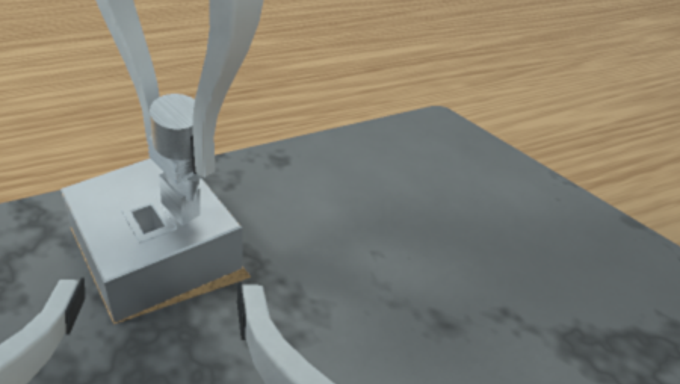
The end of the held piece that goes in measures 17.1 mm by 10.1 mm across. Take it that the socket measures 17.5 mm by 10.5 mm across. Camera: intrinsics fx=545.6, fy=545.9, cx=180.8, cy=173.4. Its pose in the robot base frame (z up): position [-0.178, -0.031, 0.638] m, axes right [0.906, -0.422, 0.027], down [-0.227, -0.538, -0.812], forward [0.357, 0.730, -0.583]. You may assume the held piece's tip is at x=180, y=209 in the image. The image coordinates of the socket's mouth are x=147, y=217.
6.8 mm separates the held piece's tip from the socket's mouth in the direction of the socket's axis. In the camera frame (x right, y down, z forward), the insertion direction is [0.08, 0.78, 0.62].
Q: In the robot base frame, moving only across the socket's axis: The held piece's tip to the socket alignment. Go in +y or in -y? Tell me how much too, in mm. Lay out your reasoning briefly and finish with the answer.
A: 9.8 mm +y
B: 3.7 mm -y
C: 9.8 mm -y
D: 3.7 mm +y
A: Move right ≈ -15.8 mm, along [0.94, -0.31, 0.11]
Move away from the camera ≈ 5.2 mm, along [0.31, 0.95, 0.04]
y: -15.8 × -0.31 + 5.2 × 0.95 = 9.8 mm
Final answer: A
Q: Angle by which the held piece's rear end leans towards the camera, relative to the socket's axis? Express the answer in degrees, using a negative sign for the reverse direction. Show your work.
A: Tip at x=180, y=209
50 mm back along its center line: x=176, y=130
If it were straight, that would be at x=170, y=119
The difference has a component of 10.6 px towards the camera
At about 1.37 px/mm, that's 10.6 / 1.37 = 7.7 mm
Its rear end leans asin(7.7 / 50) = 9° that way, so its tip points away from the camera
Final answer: +9
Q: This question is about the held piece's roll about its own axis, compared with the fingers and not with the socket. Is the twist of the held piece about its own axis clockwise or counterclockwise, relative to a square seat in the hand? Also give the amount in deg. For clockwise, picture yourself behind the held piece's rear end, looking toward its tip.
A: Clockwise, 7 deg
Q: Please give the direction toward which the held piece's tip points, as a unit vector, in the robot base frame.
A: [0.13, 0.16, -0.98]
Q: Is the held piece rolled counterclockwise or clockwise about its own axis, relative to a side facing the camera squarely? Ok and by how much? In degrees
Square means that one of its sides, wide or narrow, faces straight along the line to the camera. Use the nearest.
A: Counterclockwise, 34 deg
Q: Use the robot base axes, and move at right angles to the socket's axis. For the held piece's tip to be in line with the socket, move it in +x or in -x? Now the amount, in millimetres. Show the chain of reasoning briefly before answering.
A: Move right ≈ -15.8 mm, along [0.94, -0.31, 0.11]
Move away from the camera ≈ 5.2 mm, along [0.31, 0.95, 0.04]
x: -15.8 × 0.94 + 5.2 × 0.31 = -13.2 mm
Final answer: -x, 13.2 mm
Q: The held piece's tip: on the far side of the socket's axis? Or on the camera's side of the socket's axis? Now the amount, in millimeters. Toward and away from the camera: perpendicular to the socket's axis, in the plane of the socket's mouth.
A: Camera's side, 5.2 mm
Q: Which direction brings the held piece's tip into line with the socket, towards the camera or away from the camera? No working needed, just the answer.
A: Away
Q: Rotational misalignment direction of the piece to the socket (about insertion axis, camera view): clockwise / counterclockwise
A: counterclockwise
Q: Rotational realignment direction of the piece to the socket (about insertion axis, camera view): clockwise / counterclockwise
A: clockwise
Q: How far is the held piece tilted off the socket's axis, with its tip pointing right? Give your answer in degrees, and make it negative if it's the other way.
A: -2
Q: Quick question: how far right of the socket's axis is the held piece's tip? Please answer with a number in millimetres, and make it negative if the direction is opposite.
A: +15.8
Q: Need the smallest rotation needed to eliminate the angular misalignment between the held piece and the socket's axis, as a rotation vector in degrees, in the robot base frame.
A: [-9, 1, -1]
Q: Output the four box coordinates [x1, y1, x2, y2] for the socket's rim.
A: [131, 203, 165, 232]
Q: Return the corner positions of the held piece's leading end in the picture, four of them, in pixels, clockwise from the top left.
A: x=162, y=204, x=178, y=194, x=199, y=215, x=182, y=225
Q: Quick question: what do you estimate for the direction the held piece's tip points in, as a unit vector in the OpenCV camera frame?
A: [0.03, 0.68, 0.73]
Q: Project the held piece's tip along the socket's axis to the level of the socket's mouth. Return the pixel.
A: x=181, y=220
